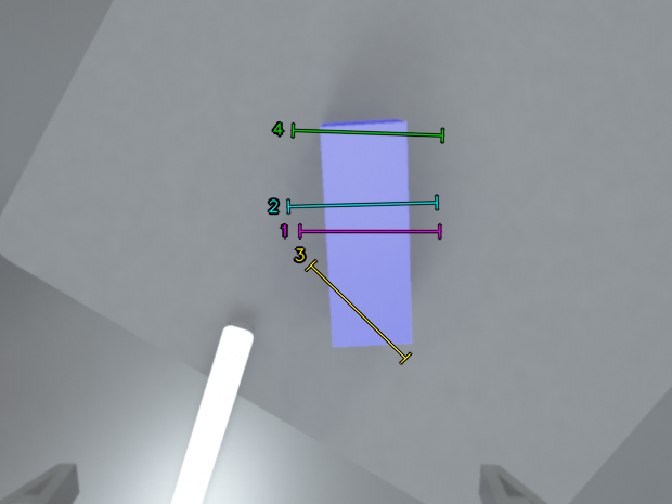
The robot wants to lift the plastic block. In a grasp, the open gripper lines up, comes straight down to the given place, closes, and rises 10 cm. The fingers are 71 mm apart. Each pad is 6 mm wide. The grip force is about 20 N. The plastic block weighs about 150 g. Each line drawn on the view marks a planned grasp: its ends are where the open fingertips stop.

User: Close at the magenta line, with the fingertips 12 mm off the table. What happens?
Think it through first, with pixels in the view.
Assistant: Open fingertips: (300, 231) and (439, 231)
Way in: clear.
The fingers overlap it by 30 mm from their tips.
Width at the pads: 37 mm
Once gripped, the pads press on it head-on.
Weight: about 150 g
Center of mass: (365, 230), 3 mm horizontally from the middle of where it's gripped
The pads can hold that.
Answer: It's held firmly, and lifts cleanly.
